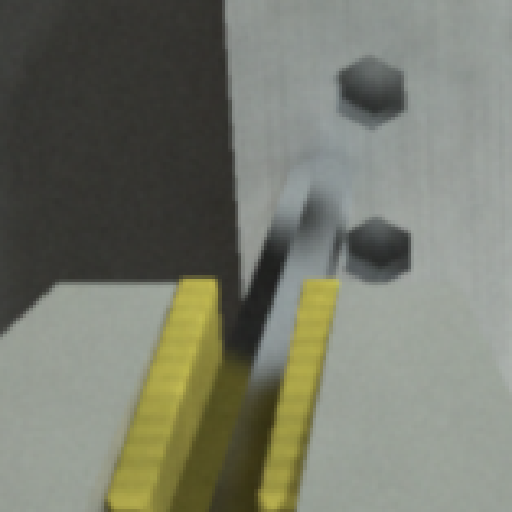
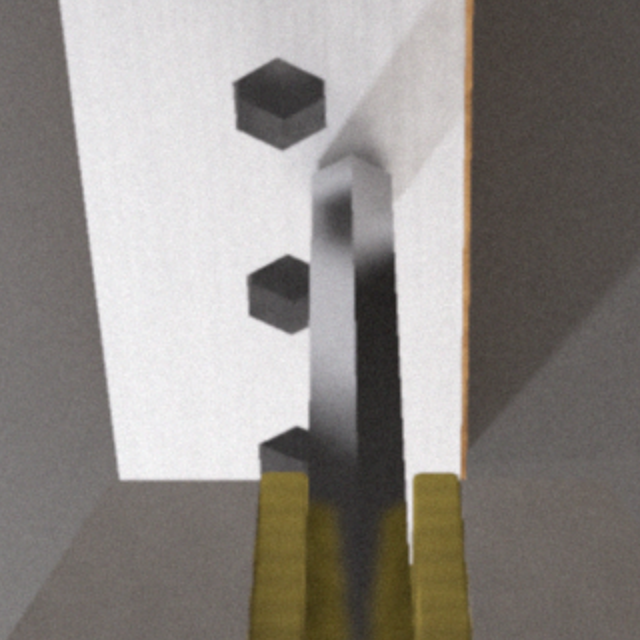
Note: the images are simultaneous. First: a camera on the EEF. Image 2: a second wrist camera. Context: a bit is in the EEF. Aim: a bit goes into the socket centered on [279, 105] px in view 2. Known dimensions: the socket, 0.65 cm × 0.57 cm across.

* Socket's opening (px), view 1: x=376, y=252
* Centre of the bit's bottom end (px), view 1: x=322, y=184
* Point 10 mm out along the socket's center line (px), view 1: x=368, y=304
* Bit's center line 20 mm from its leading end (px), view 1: x=291, y=287
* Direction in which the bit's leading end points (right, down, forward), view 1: [0.01, -0.25, 0.97]
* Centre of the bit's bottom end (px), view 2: x=351, y=192
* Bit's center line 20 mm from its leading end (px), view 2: x=354, y=377
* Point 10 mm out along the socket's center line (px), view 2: x=274, y=188
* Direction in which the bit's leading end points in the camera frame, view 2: [-0.01, -0.63, 0.77]
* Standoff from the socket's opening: 0.2 mm
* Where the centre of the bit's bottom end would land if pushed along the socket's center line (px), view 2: x=351, y=190
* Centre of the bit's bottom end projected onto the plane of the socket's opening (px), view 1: x=322, y=184
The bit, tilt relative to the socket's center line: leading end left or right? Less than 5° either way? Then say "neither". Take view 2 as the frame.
neither
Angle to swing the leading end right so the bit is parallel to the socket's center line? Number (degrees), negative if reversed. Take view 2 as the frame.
0.6
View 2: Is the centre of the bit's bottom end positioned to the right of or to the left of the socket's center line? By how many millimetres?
4.6 mm right
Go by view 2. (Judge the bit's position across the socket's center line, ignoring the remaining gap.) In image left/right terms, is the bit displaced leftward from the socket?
No
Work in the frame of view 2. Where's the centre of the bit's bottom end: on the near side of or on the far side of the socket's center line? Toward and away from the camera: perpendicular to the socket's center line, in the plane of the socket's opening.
Far side
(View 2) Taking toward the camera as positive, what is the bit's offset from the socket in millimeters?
-5.9 mm
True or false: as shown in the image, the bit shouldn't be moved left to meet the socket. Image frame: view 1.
True
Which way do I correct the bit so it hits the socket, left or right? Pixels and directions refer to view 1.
right
